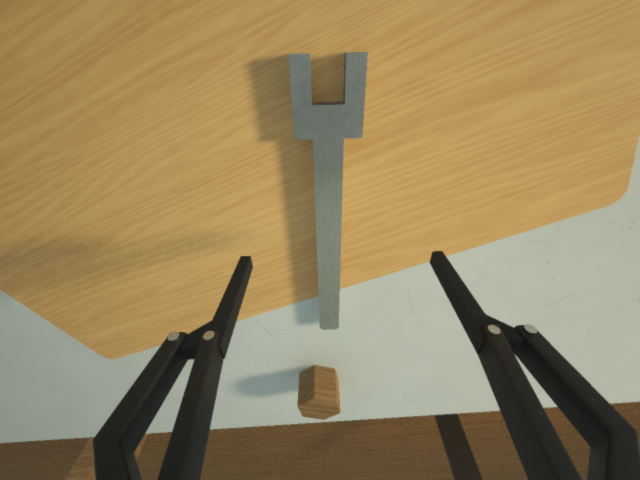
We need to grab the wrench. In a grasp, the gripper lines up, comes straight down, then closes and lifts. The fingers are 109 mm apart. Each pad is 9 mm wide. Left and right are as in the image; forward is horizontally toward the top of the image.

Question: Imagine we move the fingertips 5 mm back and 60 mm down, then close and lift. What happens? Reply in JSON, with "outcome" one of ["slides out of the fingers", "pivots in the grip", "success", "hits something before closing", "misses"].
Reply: {"outcome": "success"}

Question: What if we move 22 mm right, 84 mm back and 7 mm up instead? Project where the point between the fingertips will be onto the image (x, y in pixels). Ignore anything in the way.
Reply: (365, 350)

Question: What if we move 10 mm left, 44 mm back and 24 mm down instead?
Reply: (323, 284)

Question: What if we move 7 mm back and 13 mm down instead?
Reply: (339, 256)

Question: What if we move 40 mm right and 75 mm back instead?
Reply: (389, 335)

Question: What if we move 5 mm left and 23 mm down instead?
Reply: (330, 238)

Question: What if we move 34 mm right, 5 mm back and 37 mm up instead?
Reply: (412, 313)

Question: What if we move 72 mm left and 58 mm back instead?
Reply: (239, 322)

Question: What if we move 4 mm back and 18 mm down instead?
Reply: (338, 247)
